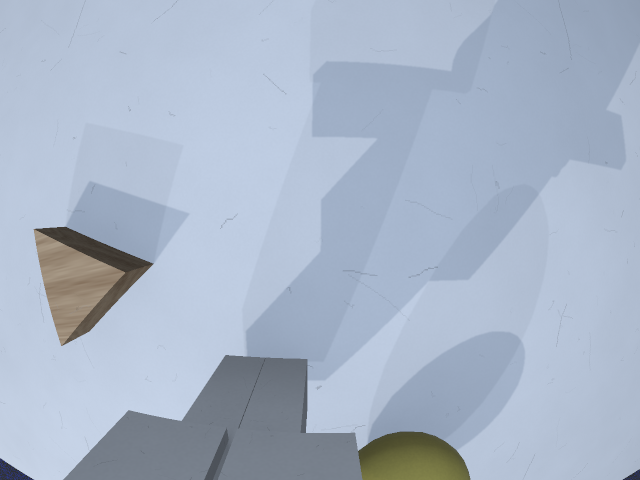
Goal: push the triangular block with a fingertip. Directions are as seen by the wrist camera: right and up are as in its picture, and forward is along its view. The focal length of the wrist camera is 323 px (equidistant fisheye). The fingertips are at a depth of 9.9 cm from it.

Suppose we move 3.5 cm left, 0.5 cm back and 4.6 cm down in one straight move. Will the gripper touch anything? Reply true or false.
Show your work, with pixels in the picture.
Path of the gripper's tip: (266, 381) to (185, 478)
Height above the table: 0.7 cm to 1.5 cm
Nothing is in the way.
Answer: false

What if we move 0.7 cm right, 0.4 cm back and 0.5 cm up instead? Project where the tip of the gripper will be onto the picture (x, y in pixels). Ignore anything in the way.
(285, 373)

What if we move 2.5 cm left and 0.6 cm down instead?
(197, 389)

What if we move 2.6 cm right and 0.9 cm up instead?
(347, 356)
